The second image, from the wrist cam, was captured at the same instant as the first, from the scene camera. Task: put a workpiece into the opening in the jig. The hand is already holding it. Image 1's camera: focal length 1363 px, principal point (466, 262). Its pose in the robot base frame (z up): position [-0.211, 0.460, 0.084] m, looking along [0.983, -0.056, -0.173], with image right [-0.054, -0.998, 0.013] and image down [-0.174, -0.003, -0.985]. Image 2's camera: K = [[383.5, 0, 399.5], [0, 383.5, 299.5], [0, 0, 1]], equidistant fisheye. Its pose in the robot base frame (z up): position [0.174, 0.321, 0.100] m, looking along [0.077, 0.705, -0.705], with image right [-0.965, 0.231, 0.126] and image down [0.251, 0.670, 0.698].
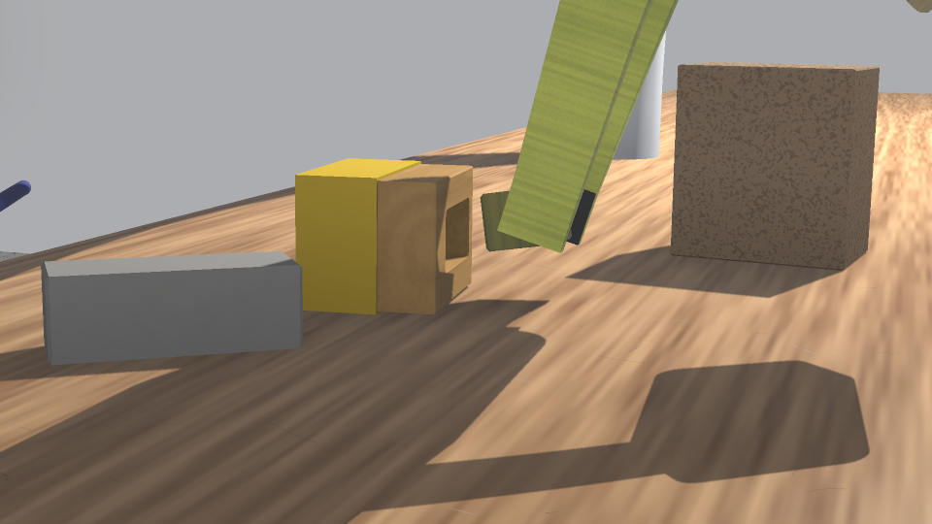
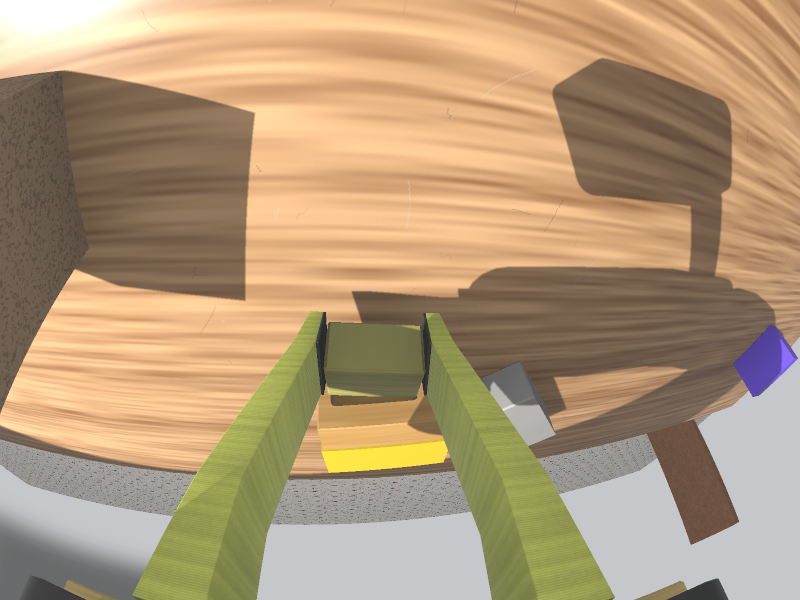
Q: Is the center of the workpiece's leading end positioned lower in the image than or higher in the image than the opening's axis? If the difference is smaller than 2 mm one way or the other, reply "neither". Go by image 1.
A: Higher
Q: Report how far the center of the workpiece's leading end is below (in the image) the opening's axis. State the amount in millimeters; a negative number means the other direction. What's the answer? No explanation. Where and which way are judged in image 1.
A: -4.6
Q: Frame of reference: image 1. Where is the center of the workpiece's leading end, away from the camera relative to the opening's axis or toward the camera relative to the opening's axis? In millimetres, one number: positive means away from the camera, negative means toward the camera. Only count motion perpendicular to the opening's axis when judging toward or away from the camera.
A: -0.6
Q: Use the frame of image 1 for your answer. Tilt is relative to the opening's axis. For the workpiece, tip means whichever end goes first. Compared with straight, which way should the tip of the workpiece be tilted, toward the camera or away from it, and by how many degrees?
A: Toward the camera, 3.4°
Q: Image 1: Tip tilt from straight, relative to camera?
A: 3.4° away from the camera.
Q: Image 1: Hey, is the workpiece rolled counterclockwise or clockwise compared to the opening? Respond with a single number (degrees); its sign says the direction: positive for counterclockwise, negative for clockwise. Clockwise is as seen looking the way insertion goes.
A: -5.4
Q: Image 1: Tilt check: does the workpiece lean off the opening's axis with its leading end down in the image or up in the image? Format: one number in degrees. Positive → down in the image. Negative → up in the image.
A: 8.8
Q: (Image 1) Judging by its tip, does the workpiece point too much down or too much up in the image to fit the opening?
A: down
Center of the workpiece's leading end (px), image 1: (494, 220)
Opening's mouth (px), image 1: (457, 234)
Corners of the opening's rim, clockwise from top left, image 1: (445, 209), (469, 196), (468, 256), (445, 274)
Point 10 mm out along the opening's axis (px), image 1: (489, 235)
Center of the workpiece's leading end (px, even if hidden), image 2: (372, 374)
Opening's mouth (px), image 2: (372, 381)
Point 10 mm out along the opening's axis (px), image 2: (372, 366)
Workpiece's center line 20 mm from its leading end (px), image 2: (375, 346)
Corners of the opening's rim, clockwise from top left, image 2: (330, 364), (410, 358), (418, 399), (330, 406)
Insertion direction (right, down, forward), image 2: [-0.04, 0.71, 0.70]
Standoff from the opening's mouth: 11.5 mm
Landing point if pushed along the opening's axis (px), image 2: (373, 392)
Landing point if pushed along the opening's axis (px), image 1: (458, 219)
